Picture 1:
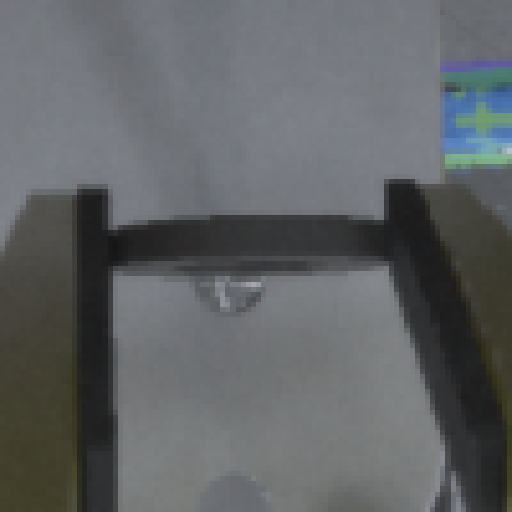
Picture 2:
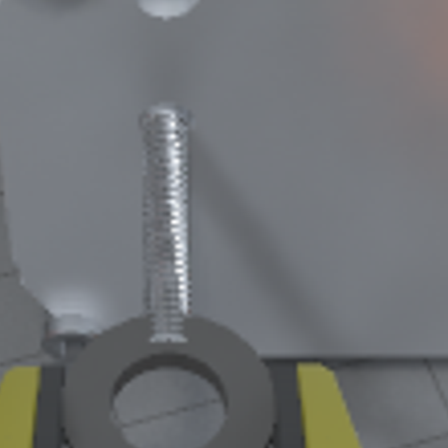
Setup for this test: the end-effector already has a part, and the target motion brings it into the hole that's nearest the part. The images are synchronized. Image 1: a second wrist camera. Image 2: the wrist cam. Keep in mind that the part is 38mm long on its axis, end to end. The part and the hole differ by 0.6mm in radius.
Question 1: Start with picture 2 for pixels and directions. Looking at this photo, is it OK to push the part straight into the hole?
Yes. It's lined up and straight, so push it straight in.

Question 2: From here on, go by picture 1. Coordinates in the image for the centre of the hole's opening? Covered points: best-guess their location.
[228, 278]

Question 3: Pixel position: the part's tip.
[230, 282]

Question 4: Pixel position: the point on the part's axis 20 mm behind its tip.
[243, 259]

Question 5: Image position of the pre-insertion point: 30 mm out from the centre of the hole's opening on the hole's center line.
[251, 250]

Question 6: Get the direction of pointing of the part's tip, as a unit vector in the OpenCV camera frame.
[0.01, 0.10, 1.00]

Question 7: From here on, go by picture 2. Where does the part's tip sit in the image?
[165, 122]

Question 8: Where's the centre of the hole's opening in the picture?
[166, 122]

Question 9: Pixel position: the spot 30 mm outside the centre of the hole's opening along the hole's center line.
[167, 416]

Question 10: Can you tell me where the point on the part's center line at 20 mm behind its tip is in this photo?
[167, 312]

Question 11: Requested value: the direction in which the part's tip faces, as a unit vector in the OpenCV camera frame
[-0.01, -0.82, 0.58]

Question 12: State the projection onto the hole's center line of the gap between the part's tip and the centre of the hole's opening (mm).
0.2

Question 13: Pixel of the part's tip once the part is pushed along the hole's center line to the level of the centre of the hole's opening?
[165, 121]

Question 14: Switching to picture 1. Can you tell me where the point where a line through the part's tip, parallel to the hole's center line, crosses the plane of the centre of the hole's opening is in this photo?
[230, 282]

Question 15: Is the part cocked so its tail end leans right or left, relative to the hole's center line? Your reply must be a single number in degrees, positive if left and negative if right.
0.4

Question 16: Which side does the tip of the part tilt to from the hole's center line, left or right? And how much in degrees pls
0.4° right
